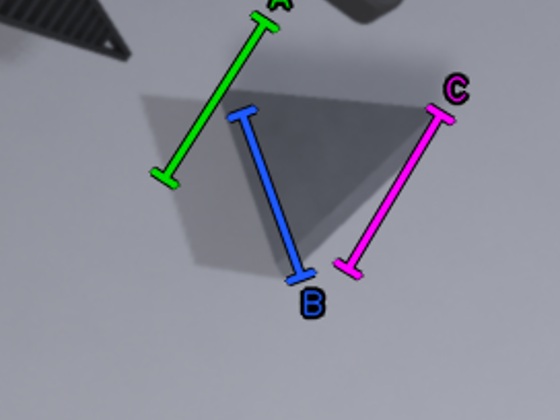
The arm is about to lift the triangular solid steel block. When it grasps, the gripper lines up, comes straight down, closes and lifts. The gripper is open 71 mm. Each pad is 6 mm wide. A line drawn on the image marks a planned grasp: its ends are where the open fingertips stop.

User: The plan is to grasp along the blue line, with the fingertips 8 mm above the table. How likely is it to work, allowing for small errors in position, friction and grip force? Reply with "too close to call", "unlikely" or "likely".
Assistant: unlikely
